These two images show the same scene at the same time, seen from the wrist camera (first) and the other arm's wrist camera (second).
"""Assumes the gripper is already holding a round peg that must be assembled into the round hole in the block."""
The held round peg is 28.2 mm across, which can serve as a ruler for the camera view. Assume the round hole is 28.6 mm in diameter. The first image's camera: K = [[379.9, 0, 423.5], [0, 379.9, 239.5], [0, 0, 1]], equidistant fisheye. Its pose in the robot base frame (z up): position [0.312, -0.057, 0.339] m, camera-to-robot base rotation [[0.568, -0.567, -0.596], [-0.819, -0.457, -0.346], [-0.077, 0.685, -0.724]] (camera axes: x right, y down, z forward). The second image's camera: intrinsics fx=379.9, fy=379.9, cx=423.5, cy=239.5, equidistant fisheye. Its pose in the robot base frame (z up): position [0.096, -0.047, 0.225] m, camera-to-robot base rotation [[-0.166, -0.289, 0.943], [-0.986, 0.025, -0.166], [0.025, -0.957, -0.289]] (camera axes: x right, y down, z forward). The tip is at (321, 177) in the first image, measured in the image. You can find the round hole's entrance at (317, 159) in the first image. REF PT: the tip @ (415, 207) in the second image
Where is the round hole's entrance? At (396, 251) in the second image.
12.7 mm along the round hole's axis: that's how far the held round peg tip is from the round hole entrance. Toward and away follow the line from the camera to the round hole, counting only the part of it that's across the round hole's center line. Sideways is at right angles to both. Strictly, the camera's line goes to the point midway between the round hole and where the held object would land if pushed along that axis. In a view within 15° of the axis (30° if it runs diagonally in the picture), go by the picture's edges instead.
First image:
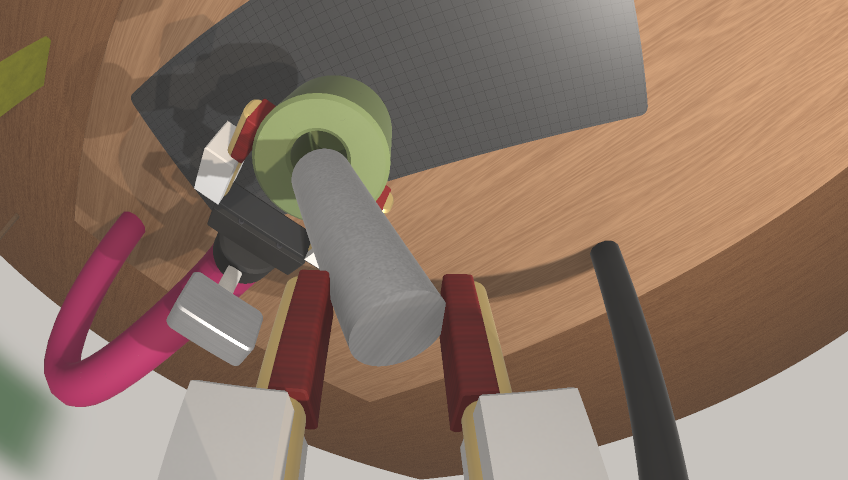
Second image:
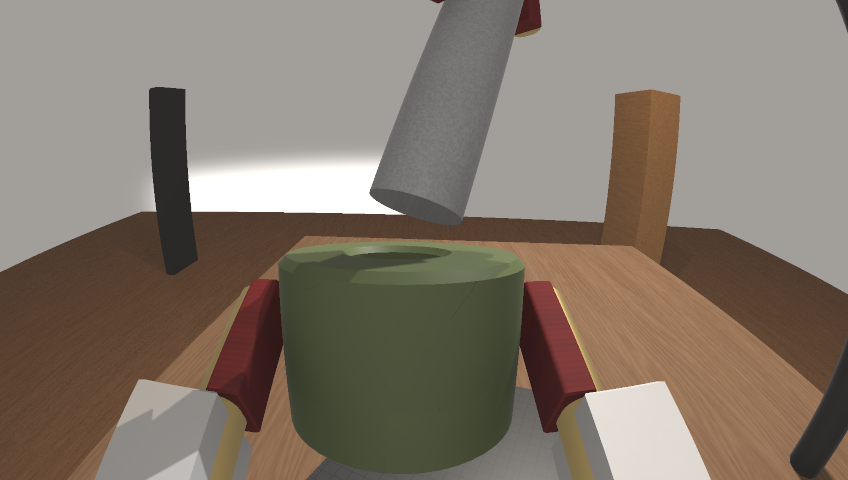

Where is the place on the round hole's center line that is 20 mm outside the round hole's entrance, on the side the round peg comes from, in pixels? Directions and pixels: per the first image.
(309, 177)
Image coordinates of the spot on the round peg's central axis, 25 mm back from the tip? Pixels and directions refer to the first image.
(334, 203)
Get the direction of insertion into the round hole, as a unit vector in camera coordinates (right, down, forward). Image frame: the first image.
[-0.06, -0.57, 0.82]
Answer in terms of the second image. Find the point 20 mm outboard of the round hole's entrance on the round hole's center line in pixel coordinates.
(396, 182)
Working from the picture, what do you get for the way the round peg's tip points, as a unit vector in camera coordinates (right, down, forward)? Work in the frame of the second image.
[-0.30, 0.94, -0.15]
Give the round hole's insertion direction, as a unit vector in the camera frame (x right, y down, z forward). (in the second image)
[-0.01, 1.00, 0.09]
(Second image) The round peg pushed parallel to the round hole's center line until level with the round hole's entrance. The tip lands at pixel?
(414, 251)
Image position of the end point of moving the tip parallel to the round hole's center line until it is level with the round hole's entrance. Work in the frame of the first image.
(326, 166)
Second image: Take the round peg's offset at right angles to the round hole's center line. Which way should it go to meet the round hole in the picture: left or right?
Left
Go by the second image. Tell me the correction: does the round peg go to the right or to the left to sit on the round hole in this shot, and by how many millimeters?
To the left, 5.4 millimeters
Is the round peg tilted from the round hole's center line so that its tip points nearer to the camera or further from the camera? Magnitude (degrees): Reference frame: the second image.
13° nearer
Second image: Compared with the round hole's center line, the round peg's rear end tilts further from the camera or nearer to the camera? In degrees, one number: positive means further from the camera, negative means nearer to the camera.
13
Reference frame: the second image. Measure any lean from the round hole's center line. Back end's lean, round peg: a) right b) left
a
